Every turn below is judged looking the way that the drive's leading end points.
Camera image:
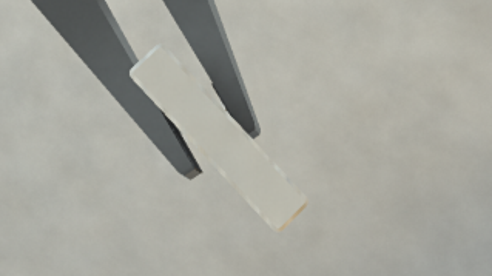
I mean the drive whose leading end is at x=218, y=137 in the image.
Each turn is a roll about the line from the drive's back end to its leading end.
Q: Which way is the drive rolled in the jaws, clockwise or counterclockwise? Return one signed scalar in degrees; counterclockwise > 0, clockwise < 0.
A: -11
